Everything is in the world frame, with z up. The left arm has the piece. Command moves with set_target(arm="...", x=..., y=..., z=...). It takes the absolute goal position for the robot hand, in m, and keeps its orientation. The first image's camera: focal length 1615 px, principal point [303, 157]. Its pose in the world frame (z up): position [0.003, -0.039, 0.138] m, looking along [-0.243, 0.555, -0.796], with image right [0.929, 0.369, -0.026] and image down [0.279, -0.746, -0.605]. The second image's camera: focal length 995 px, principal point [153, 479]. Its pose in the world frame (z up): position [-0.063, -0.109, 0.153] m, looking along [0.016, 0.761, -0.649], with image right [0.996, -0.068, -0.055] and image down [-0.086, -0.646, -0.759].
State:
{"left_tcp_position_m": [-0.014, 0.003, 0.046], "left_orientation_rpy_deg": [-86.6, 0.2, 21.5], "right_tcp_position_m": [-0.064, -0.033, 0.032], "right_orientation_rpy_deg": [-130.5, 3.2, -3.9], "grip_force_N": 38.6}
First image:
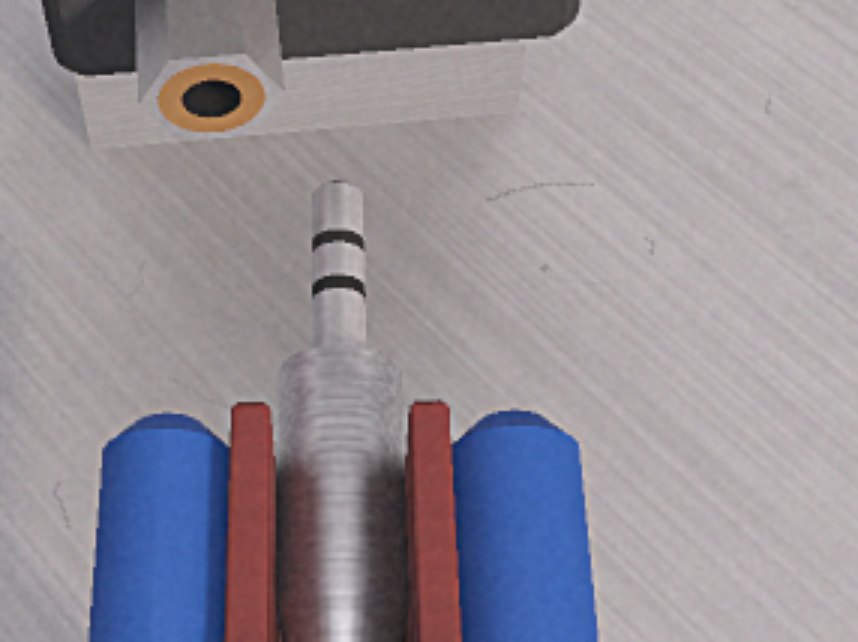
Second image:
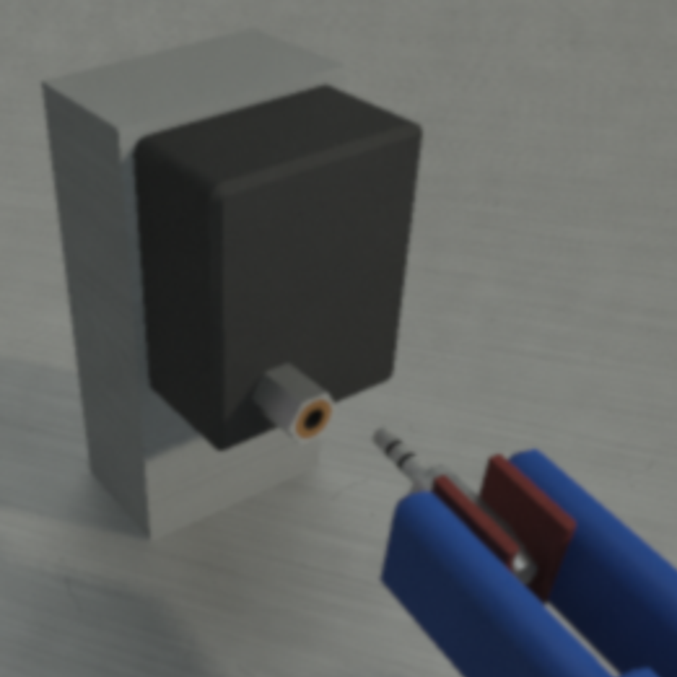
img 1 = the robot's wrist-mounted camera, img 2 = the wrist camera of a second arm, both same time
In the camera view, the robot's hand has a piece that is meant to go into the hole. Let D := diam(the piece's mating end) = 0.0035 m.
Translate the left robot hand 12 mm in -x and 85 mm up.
set_target(arm="left", x=-0.026, y=0.003, z=0.131)

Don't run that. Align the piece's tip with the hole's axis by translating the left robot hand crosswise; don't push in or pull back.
set_target(arm="left", x=-0.021, y=-0.001, z=0.048)
